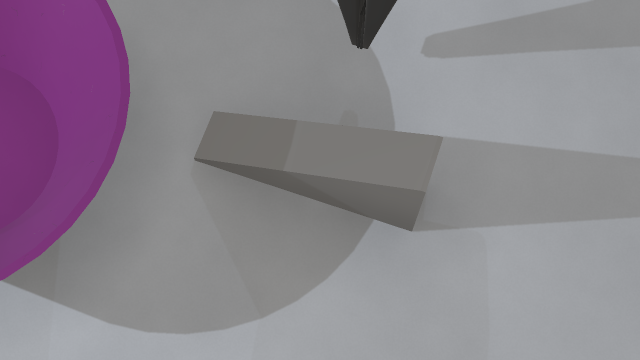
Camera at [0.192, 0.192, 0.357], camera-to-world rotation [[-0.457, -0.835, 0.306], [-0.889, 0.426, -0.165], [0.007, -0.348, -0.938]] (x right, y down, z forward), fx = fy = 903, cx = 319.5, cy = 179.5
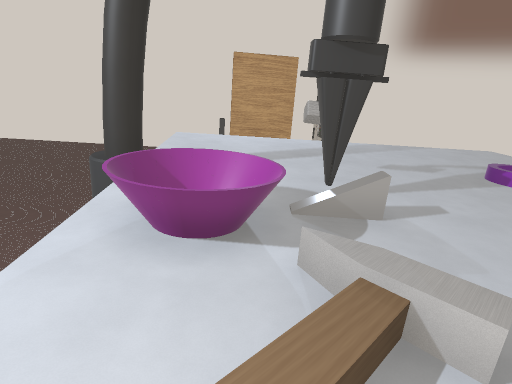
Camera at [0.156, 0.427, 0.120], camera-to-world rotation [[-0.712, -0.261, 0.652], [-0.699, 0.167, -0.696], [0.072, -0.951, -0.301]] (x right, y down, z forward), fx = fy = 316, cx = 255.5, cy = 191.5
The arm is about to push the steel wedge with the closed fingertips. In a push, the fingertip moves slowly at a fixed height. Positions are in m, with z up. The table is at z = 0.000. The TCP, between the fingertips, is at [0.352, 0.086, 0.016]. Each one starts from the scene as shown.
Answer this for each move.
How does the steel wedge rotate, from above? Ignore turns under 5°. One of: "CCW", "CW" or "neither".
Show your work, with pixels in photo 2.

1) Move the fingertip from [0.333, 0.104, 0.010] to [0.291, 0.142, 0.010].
Center of mass: [349, 200]
Path: [333, 195] to [349, 213]
Looking along the push, its line passes 0.007 m right of the center of mass.
Pushing on the right turns it counterclockwise.
Answer: CCW

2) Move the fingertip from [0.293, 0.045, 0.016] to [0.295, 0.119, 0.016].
Center of mass: [349, 200]
Path: [388, 191] to [358, 202]
Looking along the push, its line passes 0.008 m left of the center of mass.
Pushing on the left turns it clockwise.
Answer: CW
